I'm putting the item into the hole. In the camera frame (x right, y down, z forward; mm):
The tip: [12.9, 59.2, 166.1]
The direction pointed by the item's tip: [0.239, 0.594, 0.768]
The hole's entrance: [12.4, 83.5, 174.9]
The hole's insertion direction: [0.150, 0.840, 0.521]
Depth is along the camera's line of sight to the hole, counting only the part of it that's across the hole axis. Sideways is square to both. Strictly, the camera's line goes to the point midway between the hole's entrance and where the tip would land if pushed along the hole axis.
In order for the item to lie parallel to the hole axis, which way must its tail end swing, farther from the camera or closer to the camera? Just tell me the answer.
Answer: Farther
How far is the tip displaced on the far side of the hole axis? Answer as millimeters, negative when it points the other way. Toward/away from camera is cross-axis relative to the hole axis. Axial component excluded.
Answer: 4.9
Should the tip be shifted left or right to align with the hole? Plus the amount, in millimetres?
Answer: Left, 4.7 mm
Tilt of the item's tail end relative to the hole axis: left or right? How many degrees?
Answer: Left, 8°
